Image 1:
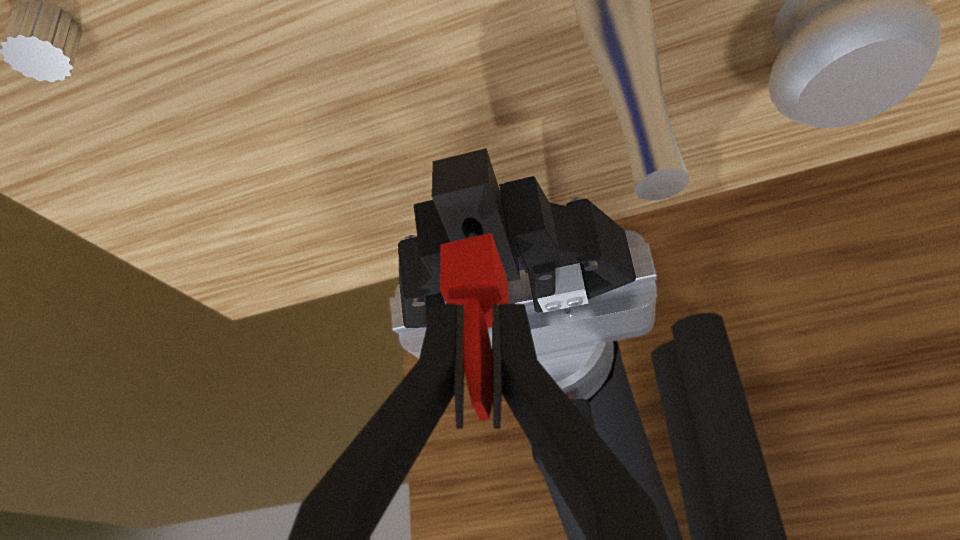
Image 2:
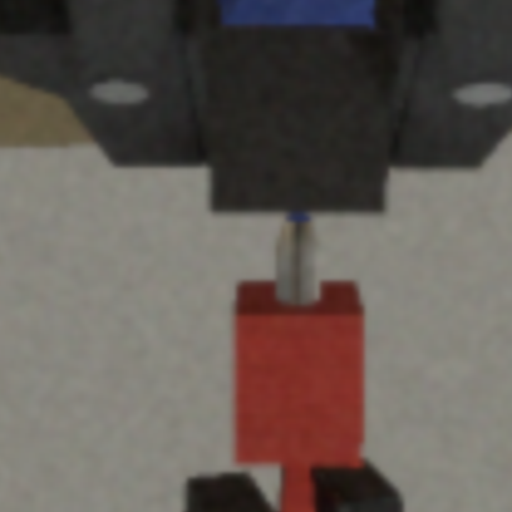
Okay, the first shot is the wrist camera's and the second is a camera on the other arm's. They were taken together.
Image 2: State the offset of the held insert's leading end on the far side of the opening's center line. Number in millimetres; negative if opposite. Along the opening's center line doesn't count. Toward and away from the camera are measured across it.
0
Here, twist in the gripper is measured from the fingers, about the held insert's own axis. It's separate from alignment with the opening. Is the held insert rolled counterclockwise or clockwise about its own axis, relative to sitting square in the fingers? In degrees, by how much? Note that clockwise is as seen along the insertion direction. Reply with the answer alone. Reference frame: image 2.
Counterclockwise, 15.1°
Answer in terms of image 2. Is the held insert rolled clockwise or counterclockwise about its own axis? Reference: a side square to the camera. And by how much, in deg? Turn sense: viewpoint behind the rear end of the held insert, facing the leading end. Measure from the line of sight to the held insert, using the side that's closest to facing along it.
Unclear from this view: probably between 10.0° clockwise and 21.0° counterclockwise. I'd look again from closer, or from another side.
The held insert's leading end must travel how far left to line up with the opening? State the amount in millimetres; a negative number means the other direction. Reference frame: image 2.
0
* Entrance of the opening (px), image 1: (472, 229)
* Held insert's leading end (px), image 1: (473, 239)
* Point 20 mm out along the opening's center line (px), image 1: (474, 281)
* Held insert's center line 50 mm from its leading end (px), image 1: (479, 392)
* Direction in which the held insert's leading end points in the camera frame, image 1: [-0.03, -0.70, 0.71]
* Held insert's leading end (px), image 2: (298, 218)
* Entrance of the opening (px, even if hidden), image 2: (300, 179)
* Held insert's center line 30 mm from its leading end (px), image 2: (296, 484)
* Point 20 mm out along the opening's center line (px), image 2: (299, 361)
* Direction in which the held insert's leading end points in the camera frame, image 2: [0.00, -0.98, -0.19]
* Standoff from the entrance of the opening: 4 mm
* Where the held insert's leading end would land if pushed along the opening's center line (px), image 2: (298, 179)
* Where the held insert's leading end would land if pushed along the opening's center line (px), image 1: (473, 229)
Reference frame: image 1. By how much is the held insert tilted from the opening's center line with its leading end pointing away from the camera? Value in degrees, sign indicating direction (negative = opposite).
0.0
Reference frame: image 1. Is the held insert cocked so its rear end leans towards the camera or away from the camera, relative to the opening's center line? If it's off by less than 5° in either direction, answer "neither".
neither
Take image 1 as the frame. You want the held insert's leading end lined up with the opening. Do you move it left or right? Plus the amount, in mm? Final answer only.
0 mm
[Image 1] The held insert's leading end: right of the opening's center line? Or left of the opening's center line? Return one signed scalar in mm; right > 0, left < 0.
0
